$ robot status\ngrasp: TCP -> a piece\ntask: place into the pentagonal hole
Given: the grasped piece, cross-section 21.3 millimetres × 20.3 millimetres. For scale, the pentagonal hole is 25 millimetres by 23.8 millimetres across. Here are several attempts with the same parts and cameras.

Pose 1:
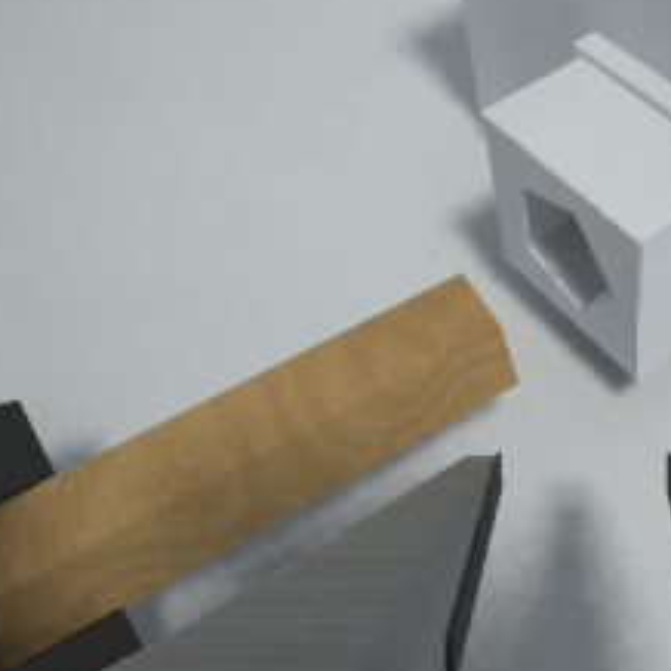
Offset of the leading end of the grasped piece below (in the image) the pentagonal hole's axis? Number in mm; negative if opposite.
3.9
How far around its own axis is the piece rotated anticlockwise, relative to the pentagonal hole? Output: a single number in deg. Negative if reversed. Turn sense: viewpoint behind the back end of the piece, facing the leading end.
-20
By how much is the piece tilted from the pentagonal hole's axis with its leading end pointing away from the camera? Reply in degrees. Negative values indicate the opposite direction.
-4
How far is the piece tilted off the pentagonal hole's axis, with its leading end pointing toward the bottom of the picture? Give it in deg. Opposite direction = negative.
6
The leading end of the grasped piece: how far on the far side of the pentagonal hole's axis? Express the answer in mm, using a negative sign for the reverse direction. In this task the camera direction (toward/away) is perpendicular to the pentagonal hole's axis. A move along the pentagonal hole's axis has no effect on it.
5.9
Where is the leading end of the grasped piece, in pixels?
(486, 329)

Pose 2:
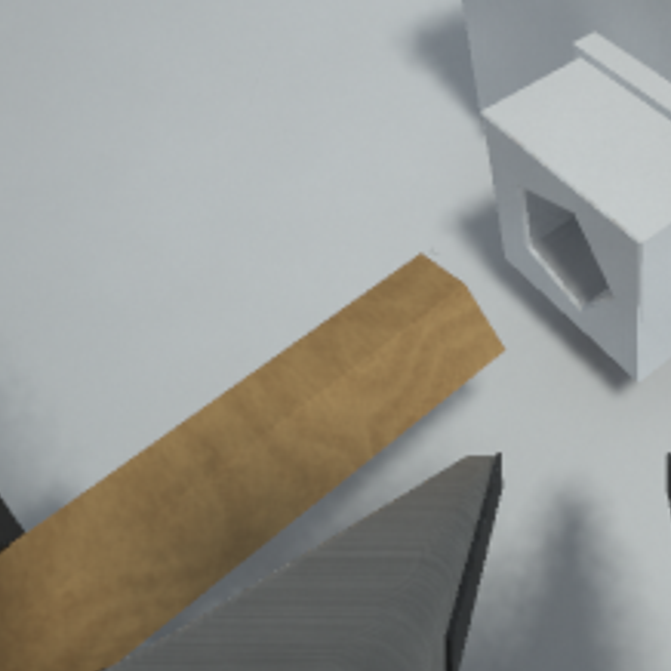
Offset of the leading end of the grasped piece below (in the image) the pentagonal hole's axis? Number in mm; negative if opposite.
-1.4
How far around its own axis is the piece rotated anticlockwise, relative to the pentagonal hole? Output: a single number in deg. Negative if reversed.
-3
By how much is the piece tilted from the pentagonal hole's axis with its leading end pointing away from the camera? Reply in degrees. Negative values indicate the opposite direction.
-2
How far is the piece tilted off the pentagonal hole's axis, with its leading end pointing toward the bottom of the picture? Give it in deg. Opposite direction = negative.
-4
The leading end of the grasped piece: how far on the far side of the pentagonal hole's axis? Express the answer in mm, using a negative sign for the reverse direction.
-1.6
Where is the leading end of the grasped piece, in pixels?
(462, 307)

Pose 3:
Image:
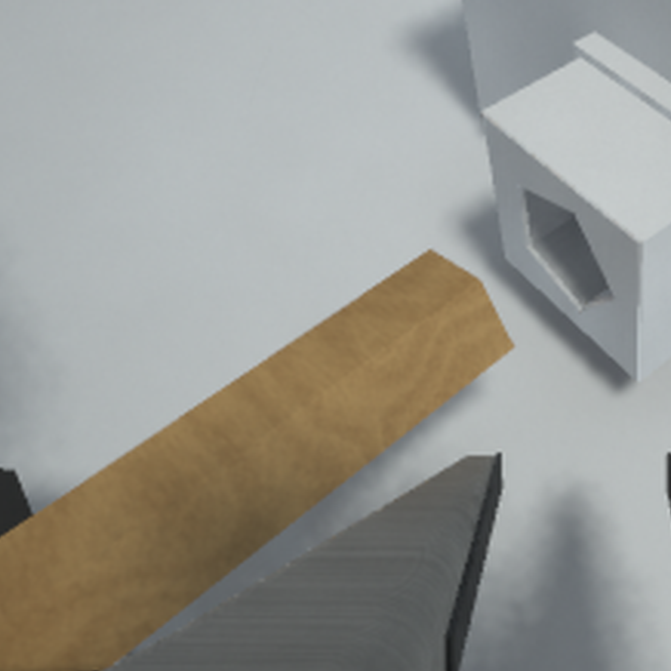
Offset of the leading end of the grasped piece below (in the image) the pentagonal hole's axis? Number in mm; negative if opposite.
-1.2
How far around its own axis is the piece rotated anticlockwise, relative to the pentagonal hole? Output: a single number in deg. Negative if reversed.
-5
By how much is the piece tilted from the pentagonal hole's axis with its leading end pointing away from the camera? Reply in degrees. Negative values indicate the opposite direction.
4
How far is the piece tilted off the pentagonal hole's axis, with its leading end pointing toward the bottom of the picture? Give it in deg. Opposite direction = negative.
-3
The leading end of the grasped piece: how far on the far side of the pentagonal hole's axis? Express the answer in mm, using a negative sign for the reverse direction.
-1.7
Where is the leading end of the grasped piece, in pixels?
(468, 305)

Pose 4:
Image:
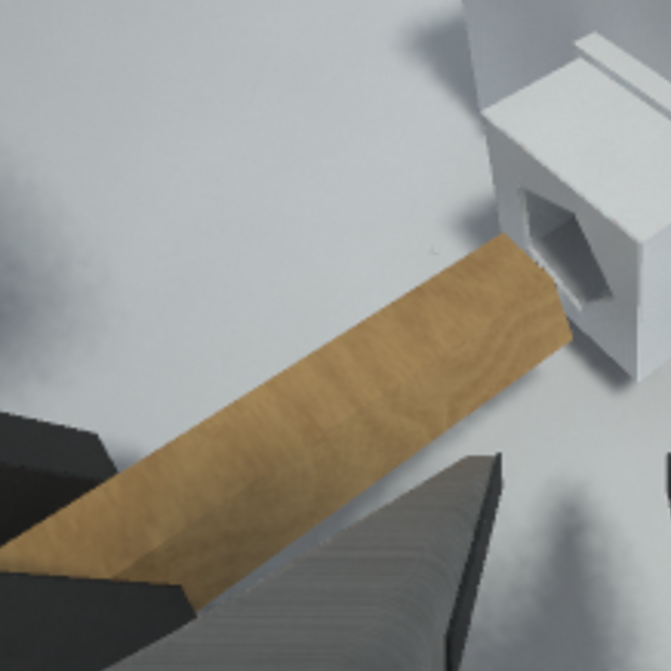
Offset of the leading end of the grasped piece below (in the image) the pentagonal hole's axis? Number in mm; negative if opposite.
2.5
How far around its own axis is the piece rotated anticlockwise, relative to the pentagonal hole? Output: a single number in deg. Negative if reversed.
-18
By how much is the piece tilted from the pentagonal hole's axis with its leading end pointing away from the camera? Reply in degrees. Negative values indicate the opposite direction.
0
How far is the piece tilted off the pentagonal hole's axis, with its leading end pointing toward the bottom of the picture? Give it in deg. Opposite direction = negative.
0
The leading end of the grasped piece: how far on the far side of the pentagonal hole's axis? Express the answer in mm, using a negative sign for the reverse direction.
-1.6
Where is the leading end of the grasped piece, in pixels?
(532, 289)

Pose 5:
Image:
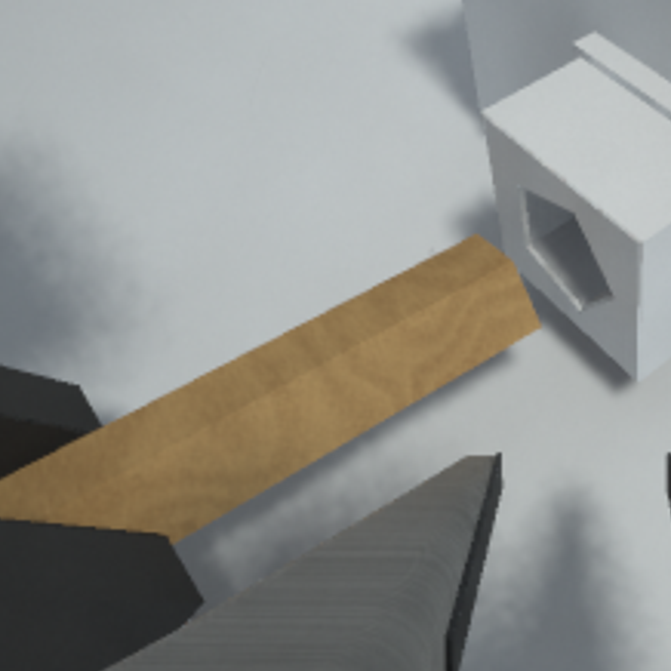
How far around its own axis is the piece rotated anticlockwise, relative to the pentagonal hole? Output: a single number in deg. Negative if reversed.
0
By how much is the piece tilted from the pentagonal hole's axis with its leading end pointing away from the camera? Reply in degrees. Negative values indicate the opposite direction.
-2
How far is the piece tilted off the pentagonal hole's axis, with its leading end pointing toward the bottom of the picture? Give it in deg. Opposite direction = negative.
4
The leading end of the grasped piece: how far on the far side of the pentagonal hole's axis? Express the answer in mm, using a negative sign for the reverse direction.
9.4
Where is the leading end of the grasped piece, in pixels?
(507, 287)

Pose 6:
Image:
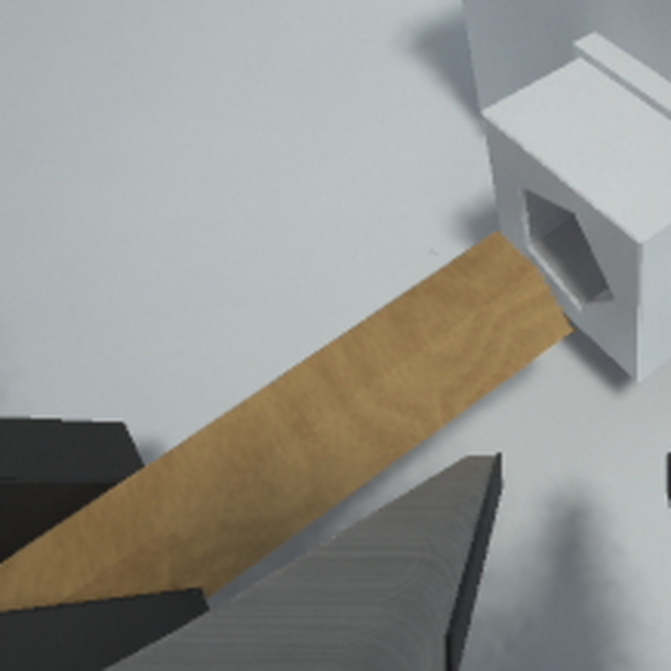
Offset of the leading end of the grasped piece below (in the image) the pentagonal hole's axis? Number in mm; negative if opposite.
2.0
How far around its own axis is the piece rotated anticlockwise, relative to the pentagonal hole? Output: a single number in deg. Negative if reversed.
-7
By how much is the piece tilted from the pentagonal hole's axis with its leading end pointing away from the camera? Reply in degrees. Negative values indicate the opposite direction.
-10
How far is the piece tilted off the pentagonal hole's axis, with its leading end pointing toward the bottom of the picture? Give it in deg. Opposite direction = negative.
-1
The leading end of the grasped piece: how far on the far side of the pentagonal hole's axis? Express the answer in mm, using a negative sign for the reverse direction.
-1.4
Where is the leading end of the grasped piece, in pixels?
(533, 284)

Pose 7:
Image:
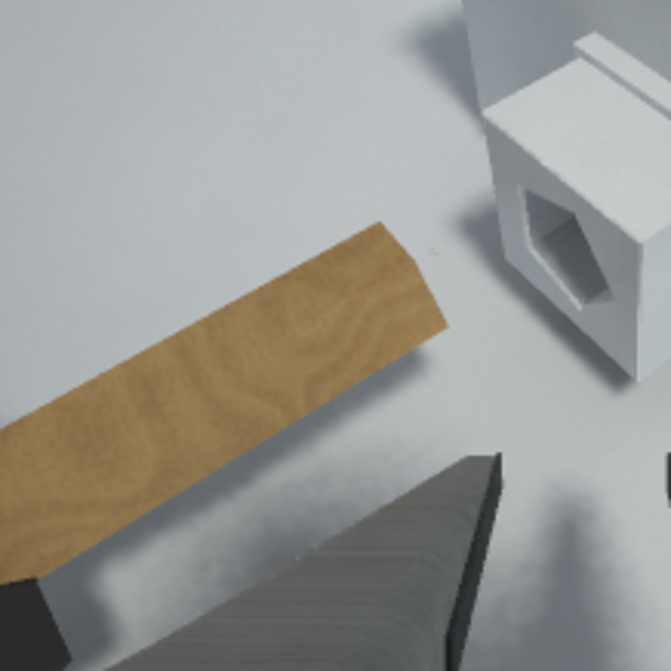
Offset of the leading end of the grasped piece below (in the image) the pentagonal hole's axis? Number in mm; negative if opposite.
-9.8
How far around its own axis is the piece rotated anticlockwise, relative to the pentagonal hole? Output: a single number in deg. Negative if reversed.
-8
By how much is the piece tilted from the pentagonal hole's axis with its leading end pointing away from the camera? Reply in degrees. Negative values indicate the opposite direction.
-6
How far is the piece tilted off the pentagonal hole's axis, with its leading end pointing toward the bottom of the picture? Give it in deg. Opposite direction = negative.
2
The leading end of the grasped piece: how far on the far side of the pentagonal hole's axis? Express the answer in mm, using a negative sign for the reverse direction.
4.2
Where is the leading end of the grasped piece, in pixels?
(414, 278)

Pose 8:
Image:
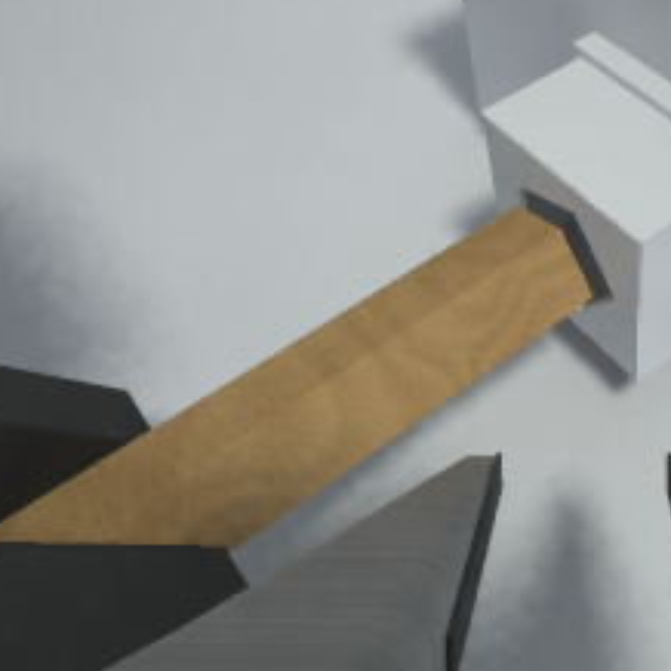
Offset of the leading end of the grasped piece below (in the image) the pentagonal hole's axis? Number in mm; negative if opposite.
0.0
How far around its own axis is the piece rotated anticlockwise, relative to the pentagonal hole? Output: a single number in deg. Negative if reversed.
0
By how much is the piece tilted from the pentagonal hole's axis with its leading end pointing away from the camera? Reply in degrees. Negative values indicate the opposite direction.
0
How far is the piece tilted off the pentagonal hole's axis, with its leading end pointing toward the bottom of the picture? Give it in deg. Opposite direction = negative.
0
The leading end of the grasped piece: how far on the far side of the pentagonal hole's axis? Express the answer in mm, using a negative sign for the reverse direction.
0.0
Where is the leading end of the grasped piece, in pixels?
(551, 258)
